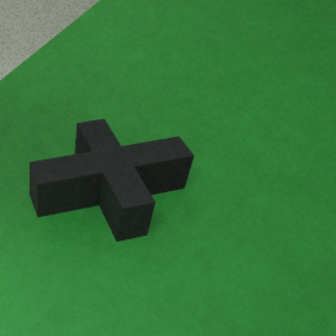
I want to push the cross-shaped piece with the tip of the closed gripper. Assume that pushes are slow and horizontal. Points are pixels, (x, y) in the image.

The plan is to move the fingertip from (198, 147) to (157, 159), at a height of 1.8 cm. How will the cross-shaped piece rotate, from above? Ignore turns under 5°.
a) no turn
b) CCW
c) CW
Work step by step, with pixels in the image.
In the image, it goes mostly left.
The center of mass is at (110, 175).
The push's line passes through the center of mass.
Pushing left, through the center of mass, slides it with almost no turn.
Answer: a
